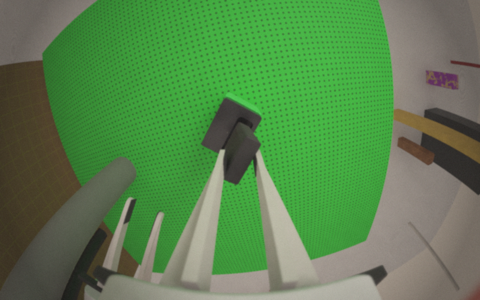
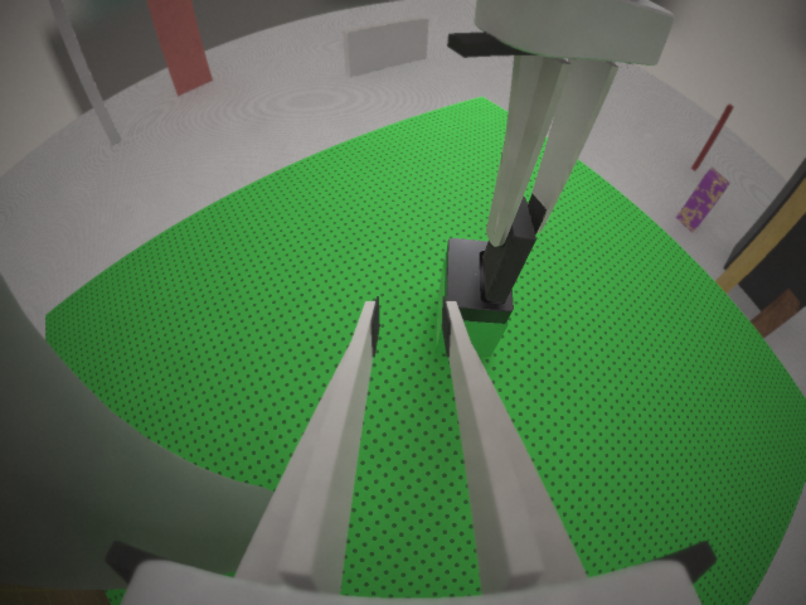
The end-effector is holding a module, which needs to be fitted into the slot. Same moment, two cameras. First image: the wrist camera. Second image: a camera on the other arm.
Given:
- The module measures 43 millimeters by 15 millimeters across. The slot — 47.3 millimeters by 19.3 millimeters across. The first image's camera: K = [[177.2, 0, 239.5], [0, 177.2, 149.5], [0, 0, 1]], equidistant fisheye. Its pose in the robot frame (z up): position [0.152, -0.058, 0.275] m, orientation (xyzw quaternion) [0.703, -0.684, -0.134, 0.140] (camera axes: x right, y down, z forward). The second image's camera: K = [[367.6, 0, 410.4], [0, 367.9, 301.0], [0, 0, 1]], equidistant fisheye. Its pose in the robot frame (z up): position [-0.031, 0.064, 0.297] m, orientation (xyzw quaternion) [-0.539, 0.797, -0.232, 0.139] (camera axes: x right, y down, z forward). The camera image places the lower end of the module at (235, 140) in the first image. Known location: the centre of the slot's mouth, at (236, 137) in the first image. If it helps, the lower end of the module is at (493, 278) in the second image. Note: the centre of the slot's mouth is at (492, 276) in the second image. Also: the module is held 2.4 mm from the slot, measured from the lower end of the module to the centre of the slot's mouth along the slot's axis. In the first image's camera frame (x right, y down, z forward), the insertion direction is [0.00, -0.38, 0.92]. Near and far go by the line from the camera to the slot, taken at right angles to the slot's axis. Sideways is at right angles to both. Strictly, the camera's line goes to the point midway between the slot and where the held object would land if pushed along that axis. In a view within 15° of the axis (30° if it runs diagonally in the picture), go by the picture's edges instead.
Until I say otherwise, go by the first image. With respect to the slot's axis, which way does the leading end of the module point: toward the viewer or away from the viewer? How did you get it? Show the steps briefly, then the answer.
If it were straight, the module would be seen about 19° from end-on
It's seen about 17° from end-on
Its tail end leans 19 - 17 = 2° toward the viewer, so its leading end points away from the viewer
Answer: Away

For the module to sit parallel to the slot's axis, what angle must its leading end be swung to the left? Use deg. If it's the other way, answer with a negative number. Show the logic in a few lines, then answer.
Leading end at (235, 140)
50 mm back along its center line: (240, 157)
If it were straight, that would be at (234, 159)
The difference has a component of 5.7 px to the right
At about 1.13 px/mm, that's 5.7 / 1.13 = 5.0 mm
Its tail end leans asin(5.0 / 50) = 6° that way, so its leading end points to the left
Answer: -6

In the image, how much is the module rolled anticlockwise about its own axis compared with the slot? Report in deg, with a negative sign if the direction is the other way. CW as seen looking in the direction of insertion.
0

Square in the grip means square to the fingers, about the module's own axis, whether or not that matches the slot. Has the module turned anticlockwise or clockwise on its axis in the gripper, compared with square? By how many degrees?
28° clockwise

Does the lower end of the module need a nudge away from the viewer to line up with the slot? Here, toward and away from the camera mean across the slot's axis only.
No

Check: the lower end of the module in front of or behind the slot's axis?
Behind
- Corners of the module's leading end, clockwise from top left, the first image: (238, 122), (249, 127), (232, 158), (222, 153)
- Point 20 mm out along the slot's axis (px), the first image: (236, 143)
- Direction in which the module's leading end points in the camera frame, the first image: [-0.11, -0.34, 0.94]
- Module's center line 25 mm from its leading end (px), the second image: (503, 255)
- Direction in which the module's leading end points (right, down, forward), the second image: [-0.10, 0.59, 0.80]
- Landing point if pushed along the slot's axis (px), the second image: (492, 280)
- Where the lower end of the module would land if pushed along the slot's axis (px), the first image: (235, 140)
